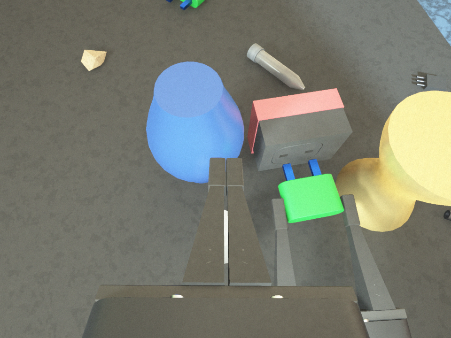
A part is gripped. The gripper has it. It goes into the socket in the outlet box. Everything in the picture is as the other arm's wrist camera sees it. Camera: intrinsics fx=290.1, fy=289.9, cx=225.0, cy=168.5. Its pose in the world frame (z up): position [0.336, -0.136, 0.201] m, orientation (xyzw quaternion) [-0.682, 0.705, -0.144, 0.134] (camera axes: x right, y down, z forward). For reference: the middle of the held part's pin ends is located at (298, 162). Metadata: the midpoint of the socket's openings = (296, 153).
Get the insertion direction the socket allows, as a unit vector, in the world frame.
[0.99, 0.15, 0.00]

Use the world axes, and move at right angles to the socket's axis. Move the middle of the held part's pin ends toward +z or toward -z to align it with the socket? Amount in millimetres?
0 mm

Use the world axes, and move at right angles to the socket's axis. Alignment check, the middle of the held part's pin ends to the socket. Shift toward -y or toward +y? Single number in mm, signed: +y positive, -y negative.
0

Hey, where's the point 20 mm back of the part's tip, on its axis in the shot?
(306, 184)

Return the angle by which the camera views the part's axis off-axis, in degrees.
70°

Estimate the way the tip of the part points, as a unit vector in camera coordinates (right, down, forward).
[-0.19, -0.91, 0.38]

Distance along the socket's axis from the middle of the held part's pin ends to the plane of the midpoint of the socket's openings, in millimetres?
8 mm

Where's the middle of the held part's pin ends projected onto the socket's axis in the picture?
(299, 162)

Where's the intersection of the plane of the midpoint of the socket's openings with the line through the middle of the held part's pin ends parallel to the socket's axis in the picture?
(296, 153)

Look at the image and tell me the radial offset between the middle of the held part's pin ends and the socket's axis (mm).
0 mm
